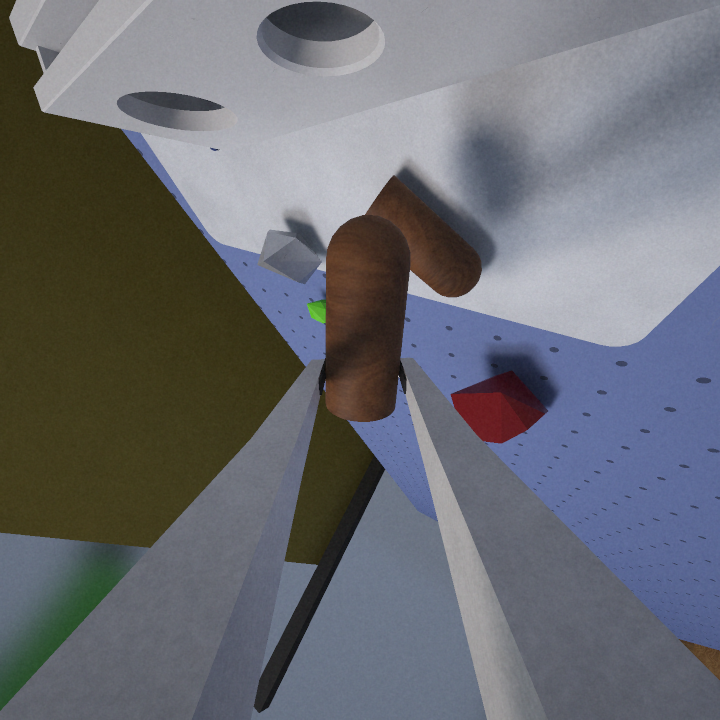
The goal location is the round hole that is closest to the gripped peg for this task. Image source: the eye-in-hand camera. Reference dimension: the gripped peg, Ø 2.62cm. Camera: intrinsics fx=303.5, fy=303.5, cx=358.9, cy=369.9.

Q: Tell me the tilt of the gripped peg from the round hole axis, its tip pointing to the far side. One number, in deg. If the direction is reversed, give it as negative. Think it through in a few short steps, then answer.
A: Tip at (370, 215)
50 mm back along its center line: (362, 371)
If it were straight, that would be at (370, 371)
The difference has a component of 0.3 px to the near side
At about 1.14 px/mm, that's 0.3 / 1.14 = 0.3 mm
Its rear end leans asin(0.3 / 50) = 0° that way
So: 0
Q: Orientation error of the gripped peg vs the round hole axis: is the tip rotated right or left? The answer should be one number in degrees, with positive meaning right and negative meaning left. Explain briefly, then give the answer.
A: Tip at (370, 215)
50 mm back along its center line: (362, 371)
If it were straight, that would be at (370, 371)
The difference has a component of 8.6 px left
At about 2.78 px/mm, that's 8.6 / 2.78 = 3.1 mm
Its rear end leans asin(3.1 / 50) = 4° that way, so its tip points right
So: 4
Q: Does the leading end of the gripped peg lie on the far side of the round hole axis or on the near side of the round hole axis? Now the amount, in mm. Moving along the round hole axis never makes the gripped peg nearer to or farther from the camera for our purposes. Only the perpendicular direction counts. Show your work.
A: Tip at (370, 215), round hole at (322, 46)
Gap along the axis ≈ 35.0 mm
Pushed straight in, it lands at (370, 57)
Its miss has a component of 11.6 px to the far side
Scale that way ≈ 2.32 px/mm
Offset = 11.6 / 2.32 = 5.0 mm
So: 5.0 mm to the far side
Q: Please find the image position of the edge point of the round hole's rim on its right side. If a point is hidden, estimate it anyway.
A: (379, 45)
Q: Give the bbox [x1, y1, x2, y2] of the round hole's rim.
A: [262, 6, 379, 74]
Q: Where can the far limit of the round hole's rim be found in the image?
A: (326, 74)
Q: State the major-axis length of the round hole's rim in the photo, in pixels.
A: 117
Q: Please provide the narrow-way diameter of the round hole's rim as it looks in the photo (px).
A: 67
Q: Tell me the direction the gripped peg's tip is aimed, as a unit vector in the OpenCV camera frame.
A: [0.05, -0.92, -0.40]
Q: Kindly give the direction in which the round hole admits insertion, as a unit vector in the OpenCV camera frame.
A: [-0.02, -0.91, -0.40]
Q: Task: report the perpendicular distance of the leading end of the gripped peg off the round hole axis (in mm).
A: 12.5
